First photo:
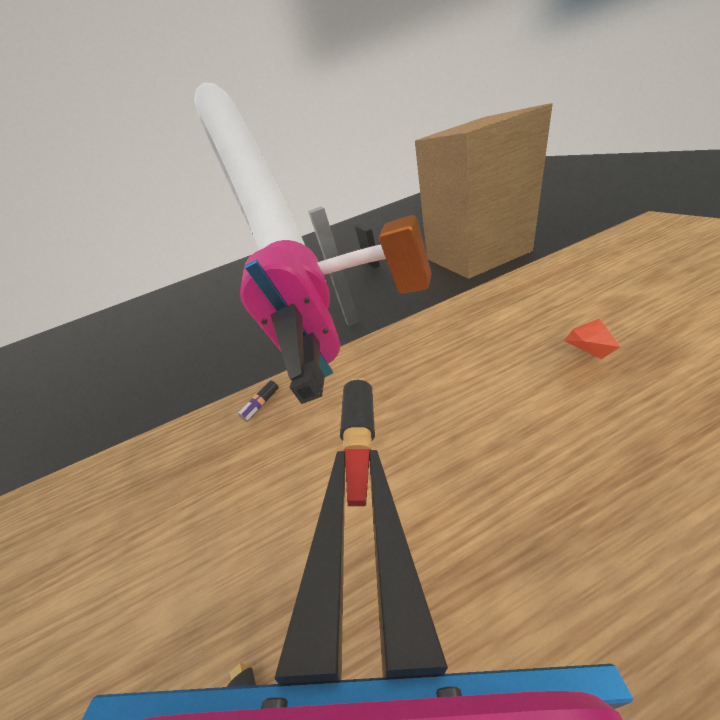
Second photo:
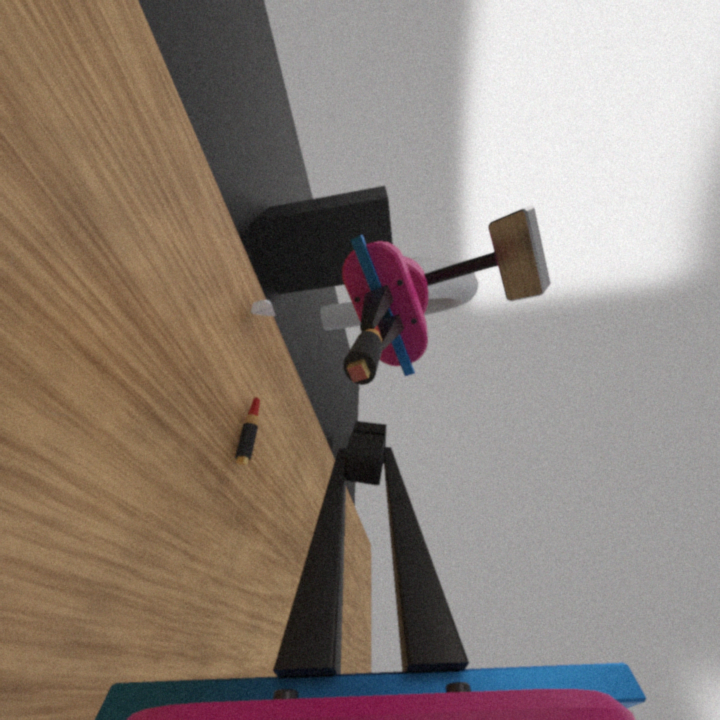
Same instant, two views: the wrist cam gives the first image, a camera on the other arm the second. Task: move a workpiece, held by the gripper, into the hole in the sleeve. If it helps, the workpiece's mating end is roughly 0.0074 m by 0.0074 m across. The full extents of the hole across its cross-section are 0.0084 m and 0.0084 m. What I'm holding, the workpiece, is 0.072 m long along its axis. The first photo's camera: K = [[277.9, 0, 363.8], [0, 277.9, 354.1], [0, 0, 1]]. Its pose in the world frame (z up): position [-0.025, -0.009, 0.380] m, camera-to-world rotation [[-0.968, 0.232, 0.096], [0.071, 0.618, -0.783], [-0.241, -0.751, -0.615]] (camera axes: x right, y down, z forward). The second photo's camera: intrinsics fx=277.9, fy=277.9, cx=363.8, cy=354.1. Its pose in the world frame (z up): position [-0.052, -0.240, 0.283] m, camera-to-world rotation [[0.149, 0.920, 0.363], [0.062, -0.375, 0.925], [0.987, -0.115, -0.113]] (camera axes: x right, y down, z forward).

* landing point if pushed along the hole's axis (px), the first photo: (357, 382)
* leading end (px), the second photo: (357, 373)
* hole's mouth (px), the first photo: (305, 392)
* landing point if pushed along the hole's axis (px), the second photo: (357, 373)
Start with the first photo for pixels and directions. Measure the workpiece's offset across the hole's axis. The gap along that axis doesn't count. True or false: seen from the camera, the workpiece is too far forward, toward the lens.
True
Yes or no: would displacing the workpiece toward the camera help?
No
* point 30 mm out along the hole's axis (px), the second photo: (379, 401)
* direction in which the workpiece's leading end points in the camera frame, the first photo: [-0.01, -0.56, 0.83]
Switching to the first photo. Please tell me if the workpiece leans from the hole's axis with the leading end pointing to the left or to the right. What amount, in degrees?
1° right
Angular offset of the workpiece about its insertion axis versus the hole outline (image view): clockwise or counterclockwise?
clockwise
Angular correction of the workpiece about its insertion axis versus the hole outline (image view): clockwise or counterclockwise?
counterclockwise
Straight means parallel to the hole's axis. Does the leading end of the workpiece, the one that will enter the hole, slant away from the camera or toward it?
toward
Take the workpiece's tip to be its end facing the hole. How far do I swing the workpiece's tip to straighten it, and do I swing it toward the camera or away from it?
3°, away from the camera
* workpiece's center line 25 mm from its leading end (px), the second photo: (365, 353)
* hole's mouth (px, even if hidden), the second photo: (371, 434)
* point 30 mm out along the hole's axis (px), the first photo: (297, 429)
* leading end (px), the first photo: (357, 383)
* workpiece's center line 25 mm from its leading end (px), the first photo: (357, 413)
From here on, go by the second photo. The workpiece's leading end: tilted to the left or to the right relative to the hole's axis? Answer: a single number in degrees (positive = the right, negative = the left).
1
